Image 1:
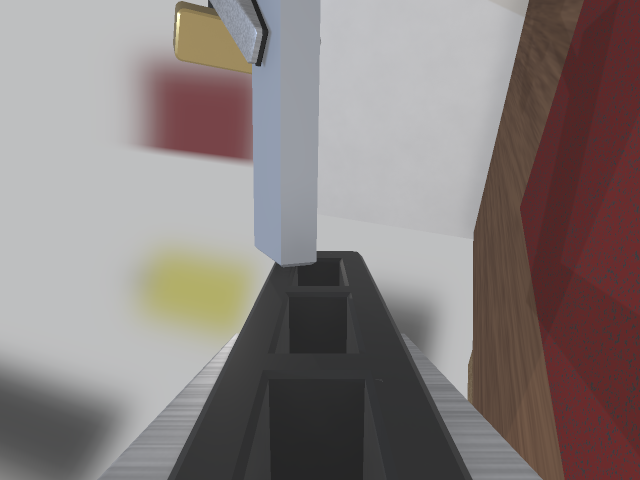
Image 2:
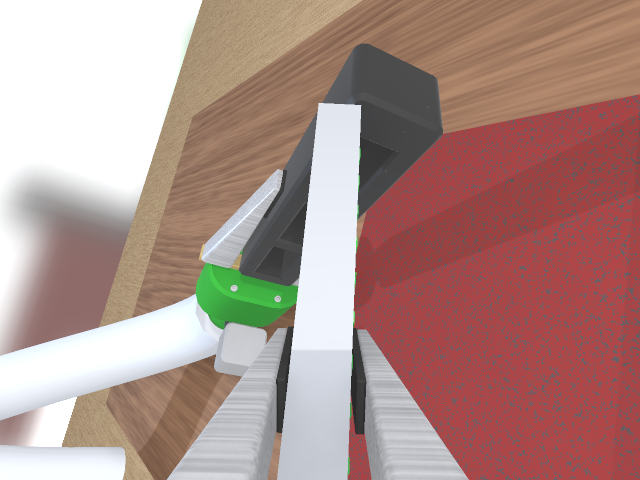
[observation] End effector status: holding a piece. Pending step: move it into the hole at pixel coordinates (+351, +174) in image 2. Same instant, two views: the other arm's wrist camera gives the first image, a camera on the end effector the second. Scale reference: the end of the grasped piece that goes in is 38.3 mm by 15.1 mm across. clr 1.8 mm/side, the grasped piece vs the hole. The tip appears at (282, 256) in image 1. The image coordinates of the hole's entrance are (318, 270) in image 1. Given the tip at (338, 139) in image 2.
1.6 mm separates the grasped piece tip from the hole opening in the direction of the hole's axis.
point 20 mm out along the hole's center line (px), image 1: (318, 219)
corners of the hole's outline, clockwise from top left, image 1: (297, 258), (339, 258), (345, 284), (290, 284)
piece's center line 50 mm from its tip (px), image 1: (282, 139)
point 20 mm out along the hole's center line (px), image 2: (349, 211)
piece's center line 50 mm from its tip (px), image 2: (330, 250)
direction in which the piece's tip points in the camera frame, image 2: [0.08, -0.87, 0.49]
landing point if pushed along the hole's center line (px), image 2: (338, 136)
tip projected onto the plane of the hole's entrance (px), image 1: (282, 260)
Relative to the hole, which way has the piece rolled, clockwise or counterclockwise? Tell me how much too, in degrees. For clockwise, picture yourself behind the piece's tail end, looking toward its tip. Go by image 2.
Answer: counterclockwise, 24°
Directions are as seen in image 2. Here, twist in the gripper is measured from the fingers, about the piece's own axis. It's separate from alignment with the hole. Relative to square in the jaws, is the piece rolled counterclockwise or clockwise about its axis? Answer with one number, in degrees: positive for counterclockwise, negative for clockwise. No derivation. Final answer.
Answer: 0
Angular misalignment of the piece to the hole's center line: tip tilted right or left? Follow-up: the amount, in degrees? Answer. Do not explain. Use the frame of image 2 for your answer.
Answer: 0°
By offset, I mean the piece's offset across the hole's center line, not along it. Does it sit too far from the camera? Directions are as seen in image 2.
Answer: No.
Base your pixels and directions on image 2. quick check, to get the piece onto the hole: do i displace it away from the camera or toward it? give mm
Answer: away from the camera, 23.0 mm
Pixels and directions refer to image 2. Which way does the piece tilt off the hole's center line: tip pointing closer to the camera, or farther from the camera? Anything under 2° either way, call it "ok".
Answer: ok
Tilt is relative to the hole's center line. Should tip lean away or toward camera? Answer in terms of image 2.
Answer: away
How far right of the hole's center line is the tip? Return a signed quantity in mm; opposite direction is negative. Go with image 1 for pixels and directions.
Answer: -14.7
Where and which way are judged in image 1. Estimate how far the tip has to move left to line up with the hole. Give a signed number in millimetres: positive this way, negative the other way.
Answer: -14.7
